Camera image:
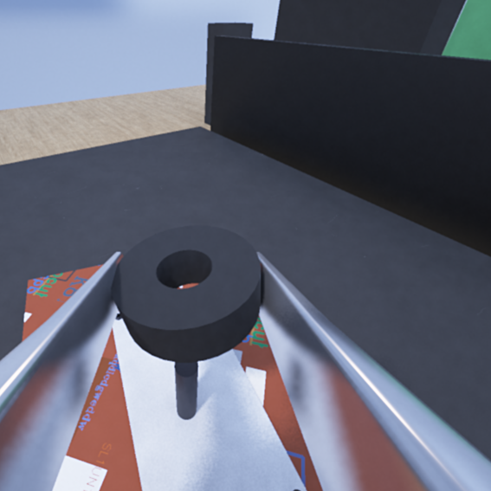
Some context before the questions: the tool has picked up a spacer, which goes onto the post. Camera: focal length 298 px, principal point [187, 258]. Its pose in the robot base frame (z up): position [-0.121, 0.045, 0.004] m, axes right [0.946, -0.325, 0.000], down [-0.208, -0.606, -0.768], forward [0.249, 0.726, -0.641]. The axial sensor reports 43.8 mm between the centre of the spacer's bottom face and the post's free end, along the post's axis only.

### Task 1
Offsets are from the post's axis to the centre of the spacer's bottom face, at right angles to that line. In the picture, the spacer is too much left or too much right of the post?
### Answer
Too much right

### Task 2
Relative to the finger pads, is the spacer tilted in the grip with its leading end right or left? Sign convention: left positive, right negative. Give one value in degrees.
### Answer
-9

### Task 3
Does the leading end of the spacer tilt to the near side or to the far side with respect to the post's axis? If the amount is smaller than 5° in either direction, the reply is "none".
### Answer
none

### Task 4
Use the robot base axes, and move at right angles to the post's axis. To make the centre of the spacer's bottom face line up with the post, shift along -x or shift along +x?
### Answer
-x

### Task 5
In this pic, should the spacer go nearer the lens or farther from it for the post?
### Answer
Farther

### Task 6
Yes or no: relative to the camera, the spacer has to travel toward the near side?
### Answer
No

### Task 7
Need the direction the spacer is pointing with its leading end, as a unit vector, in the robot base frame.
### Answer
[0.15, -0.05, -0.99]

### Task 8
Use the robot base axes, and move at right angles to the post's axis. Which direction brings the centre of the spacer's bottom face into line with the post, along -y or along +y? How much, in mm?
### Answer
1 mm +y

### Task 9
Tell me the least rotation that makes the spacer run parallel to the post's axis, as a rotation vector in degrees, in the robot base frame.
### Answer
[3, 8, 0]

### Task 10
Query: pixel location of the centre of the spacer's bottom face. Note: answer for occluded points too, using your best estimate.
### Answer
[191, 301]

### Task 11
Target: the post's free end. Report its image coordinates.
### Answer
[186, 365]

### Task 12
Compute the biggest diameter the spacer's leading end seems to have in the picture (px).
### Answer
136

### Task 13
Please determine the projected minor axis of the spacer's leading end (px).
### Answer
103

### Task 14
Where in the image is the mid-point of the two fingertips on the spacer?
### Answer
[187, 271]

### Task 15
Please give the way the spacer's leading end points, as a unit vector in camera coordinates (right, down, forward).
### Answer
[0.15, 0.76, 0.64]

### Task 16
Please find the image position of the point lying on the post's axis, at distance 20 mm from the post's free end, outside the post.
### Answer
[186, 339]

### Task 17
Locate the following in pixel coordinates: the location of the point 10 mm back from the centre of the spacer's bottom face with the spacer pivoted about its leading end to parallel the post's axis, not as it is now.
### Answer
[191, 281]

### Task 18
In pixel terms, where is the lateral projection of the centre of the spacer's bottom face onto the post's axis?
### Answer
[185, 300]

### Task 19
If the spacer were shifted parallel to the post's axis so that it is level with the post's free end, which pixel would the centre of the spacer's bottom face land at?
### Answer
[190, 367]
